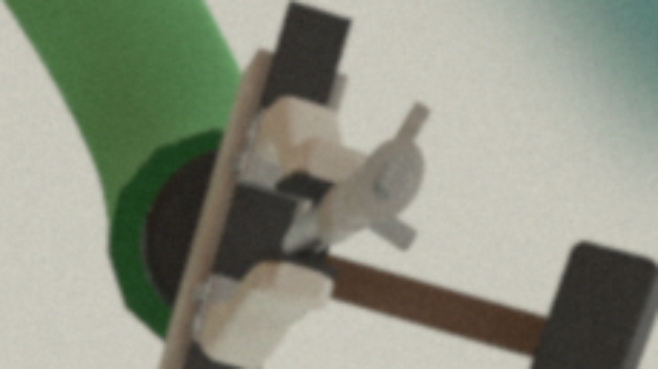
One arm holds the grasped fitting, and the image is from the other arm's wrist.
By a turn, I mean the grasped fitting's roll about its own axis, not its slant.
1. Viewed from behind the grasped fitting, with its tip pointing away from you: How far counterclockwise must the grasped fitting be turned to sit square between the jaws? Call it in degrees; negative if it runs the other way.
-15.8

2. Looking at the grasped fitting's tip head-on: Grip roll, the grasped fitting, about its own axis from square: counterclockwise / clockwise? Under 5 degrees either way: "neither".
Clockwise
